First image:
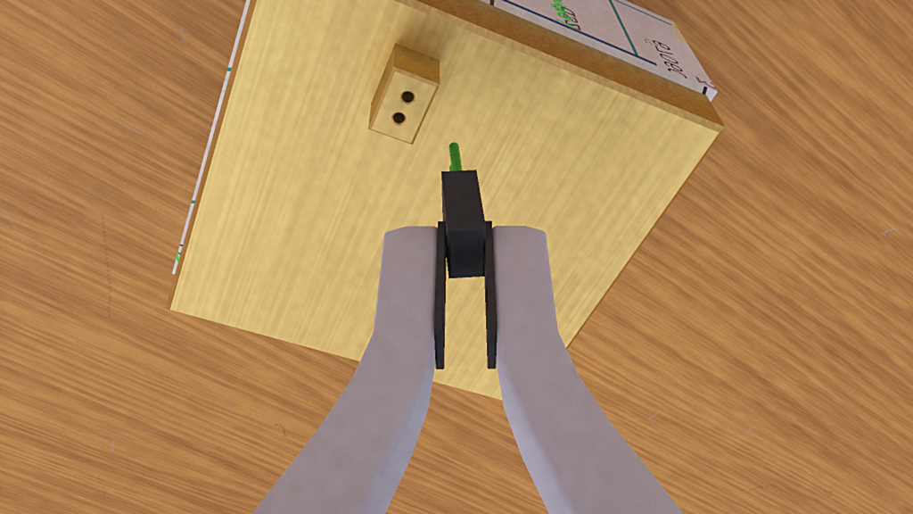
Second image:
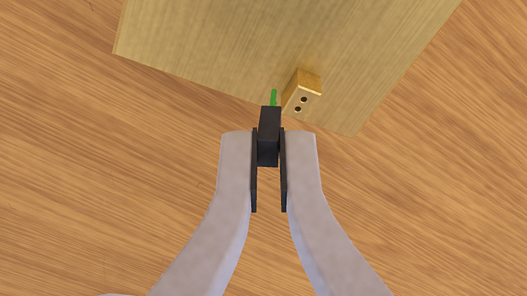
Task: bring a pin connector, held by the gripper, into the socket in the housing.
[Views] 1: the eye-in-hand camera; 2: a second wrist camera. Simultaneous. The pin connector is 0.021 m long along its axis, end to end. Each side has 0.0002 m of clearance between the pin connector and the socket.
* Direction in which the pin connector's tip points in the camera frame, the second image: [0.08, -0.66, 0.74]
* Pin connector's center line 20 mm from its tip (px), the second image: (267,151)
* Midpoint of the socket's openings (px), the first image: (403,108)
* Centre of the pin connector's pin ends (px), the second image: (274,96)
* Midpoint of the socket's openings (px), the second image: (300,104)
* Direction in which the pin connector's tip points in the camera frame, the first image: [-0.08, -0.65, 0.75]
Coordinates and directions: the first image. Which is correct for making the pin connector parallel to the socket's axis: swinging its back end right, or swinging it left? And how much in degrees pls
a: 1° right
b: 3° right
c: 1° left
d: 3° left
d
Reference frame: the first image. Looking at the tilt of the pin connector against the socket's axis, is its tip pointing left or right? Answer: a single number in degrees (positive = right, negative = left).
-3
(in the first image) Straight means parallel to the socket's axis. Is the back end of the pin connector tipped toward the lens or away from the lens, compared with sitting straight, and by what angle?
Away from the lens, 3°
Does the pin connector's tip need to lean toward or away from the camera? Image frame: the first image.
It needs to lean away from the camera.
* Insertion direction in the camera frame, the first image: [-0.03, -0.62, 0.79]
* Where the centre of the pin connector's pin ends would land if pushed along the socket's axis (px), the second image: (274,87)
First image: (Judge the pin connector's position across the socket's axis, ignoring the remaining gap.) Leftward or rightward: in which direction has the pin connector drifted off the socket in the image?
Rightward
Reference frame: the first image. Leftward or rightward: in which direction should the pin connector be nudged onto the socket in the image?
Leftward
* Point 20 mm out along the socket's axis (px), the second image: (302,160)
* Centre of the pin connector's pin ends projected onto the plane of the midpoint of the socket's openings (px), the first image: (453,142)
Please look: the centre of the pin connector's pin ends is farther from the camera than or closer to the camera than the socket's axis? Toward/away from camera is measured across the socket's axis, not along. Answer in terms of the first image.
Farther
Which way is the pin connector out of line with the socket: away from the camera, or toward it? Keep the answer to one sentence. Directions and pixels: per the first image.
It is out of line away from the camera.
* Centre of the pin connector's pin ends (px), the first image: (454,157)
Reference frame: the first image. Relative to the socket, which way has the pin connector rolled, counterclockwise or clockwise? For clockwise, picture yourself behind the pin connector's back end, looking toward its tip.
Counterclockwise
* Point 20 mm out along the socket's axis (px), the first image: (398,188)
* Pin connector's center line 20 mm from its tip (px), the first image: (466,250)
